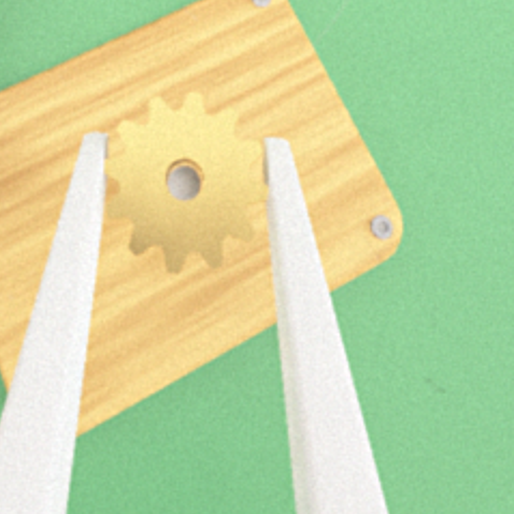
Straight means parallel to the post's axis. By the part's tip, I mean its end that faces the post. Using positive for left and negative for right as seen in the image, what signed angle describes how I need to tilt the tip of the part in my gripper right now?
6°
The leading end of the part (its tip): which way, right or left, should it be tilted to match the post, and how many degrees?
Left, 6°
